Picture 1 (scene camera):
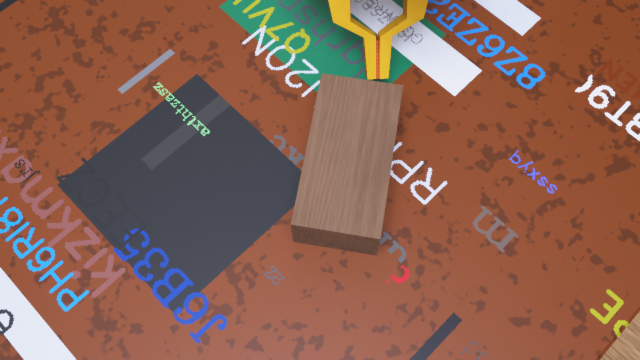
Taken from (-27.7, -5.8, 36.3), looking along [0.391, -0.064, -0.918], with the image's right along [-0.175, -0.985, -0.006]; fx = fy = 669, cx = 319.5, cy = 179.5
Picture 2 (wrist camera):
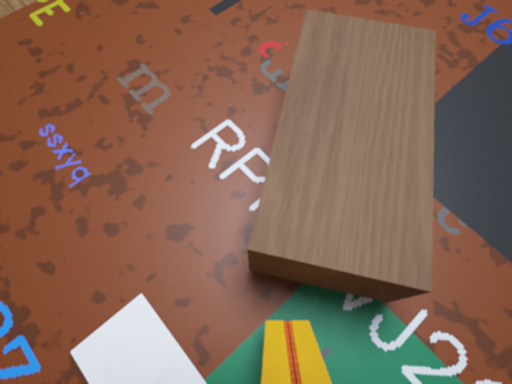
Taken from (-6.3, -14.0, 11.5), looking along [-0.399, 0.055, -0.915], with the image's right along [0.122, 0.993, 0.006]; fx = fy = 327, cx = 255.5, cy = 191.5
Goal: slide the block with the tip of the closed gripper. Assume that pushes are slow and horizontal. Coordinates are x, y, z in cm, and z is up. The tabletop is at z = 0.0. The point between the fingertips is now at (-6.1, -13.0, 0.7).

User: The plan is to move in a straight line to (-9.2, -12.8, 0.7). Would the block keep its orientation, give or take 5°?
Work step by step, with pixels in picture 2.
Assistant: The push goes from (286, 337) to (277, 238).
In picture 2, it goes mostly up.
The center of mass is at (344, 146). Projected to the push's height, it's at (339, 158).
The push's line passes left of the center of mass.
Pushing up, left of the center of mass, turns it clockwise.
Answer: No.
